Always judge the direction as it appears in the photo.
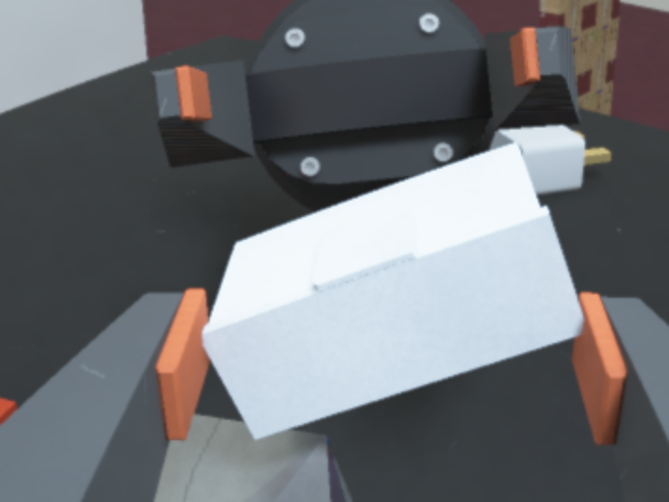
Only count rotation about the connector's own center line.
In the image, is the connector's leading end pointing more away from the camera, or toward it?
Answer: Away
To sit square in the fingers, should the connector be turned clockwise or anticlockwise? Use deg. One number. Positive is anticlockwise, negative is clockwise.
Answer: -21.6
